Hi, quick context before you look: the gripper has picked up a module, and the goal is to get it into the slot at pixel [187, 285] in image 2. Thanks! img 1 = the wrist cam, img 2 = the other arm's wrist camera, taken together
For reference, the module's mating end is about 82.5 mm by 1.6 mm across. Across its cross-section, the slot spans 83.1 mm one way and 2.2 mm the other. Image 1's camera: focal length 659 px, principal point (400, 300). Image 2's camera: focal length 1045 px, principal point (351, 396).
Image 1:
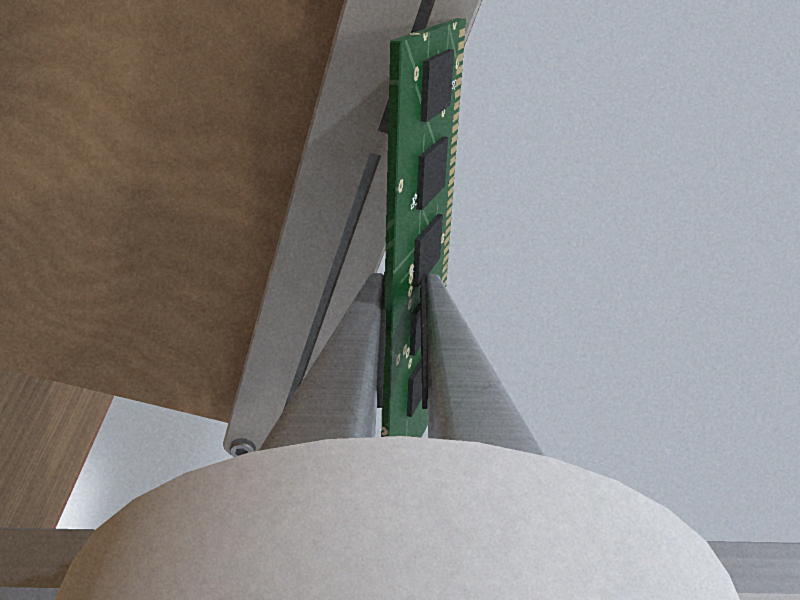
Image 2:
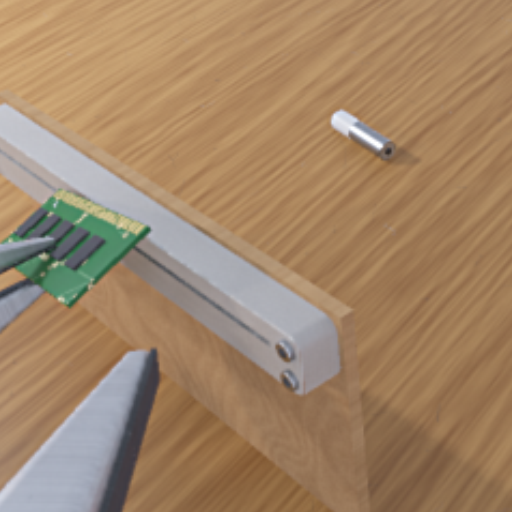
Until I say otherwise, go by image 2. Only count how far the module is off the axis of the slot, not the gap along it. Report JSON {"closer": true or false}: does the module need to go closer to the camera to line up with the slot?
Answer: {"closer": true}
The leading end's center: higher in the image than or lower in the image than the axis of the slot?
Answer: higher
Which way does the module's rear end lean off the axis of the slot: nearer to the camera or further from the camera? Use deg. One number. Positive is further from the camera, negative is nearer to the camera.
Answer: 13
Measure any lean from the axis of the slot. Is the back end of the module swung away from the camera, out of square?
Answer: Yes
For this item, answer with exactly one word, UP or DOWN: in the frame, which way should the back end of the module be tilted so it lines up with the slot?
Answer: UP
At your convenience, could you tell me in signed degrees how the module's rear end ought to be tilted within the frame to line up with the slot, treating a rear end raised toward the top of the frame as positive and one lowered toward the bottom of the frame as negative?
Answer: +16°
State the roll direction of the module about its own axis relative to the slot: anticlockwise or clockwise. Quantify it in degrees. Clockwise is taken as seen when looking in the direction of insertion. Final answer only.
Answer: 18° anticlockwise
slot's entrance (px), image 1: (320, 314)
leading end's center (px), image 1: (446, 241)
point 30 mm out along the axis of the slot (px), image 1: (303, 407)
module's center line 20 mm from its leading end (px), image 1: (413, 283)
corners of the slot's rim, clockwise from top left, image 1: (368, 158), (379, 161), (285, 430), (276, 428)
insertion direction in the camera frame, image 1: [0.01, -0.58, 0.81]
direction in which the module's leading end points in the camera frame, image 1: [0.34, -0.44, 0.83]
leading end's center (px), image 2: (101, 206)
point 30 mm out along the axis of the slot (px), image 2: (105, 329)
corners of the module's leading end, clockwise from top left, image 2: (62, 188), (146, 224), (149, 228), (65, 192)
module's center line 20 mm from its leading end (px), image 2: (55, 250)
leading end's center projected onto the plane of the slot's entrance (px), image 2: (120, 198)
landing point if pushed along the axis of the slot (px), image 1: (444, 224)
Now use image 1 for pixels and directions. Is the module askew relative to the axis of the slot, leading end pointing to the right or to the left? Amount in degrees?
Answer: 20° right
